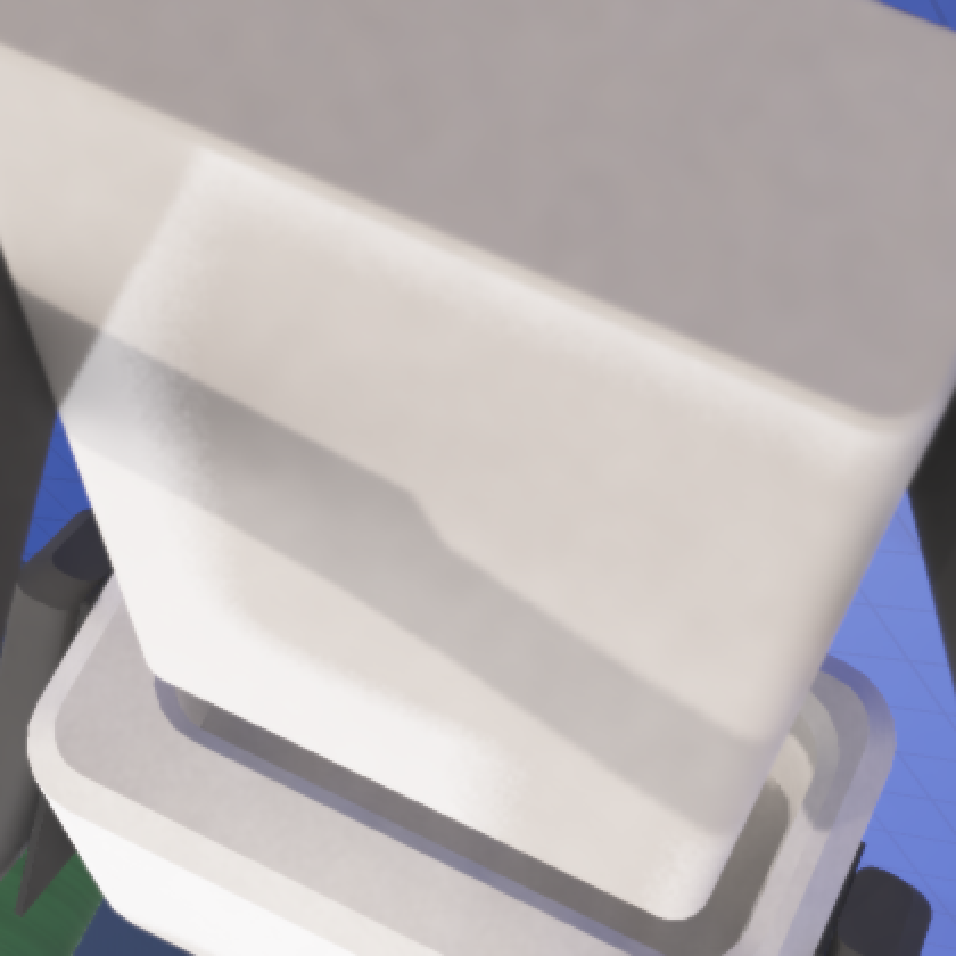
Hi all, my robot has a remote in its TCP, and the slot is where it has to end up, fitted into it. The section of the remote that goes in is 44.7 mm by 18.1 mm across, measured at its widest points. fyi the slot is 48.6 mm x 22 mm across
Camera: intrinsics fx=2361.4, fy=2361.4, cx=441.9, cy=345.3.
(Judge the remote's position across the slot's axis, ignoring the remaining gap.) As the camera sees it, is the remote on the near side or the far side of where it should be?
the near side
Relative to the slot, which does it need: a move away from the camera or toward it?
away
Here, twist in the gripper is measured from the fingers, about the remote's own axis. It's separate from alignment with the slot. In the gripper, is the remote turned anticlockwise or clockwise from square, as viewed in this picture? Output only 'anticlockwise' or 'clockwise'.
clockwise
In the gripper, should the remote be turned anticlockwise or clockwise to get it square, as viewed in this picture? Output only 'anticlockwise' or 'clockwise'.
anticlockwise
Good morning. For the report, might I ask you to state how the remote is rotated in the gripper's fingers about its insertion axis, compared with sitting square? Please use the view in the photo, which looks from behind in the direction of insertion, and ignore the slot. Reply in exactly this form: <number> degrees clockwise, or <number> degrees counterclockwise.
25 degrees clockwise
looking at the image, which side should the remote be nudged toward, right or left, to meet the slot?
right
